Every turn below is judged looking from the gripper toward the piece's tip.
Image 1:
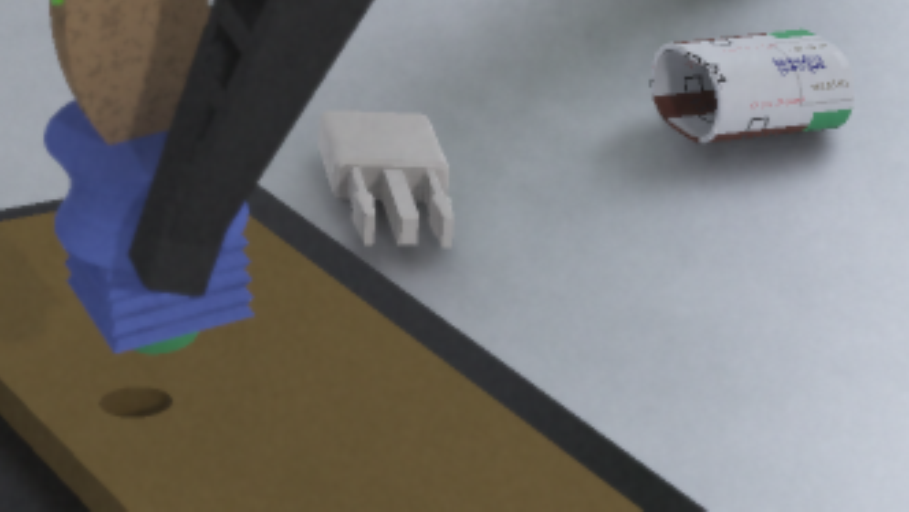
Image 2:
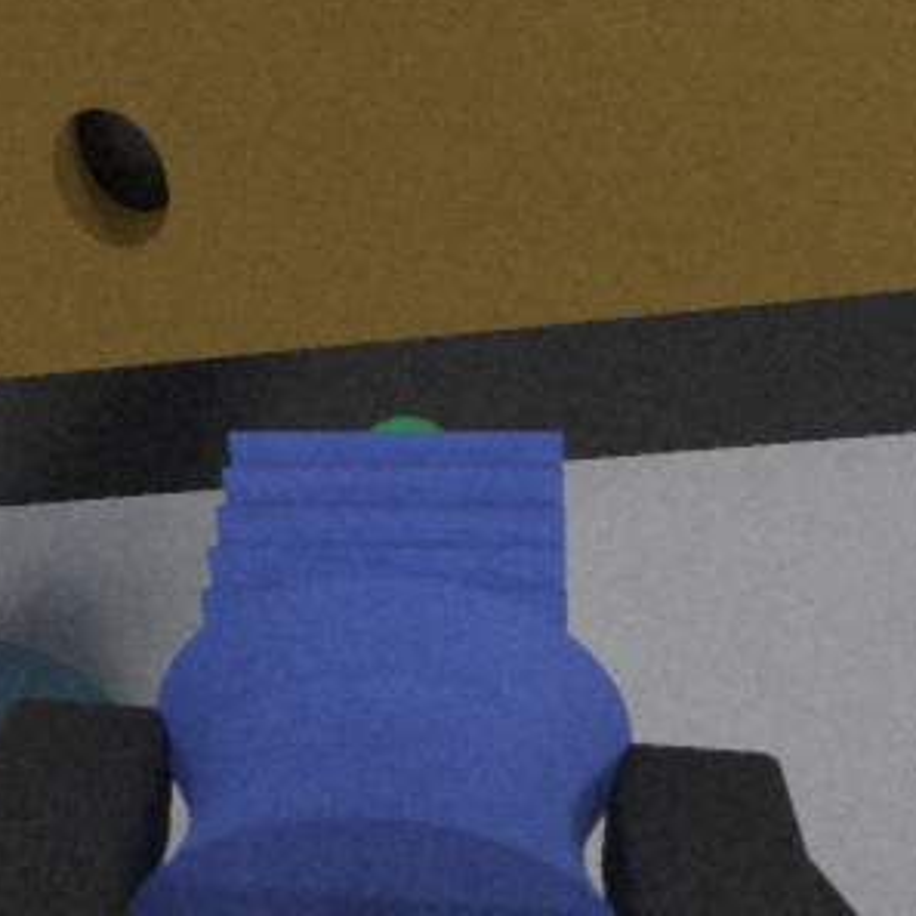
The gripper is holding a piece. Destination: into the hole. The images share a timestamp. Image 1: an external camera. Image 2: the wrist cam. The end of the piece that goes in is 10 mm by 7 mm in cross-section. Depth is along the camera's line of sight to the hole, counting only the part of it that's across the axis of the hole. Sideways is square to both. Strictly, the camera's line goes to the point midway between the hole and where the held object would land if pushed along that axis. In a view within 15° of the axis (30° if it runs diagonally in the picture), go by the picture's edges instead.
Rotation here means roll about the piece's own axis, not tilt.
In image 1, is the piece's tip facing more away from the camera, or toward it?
away
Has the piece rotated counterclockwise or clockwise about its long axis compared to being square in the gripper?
counterclockwise
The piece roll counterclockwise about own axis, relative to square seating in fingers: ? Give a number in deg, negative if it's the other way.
+5.9
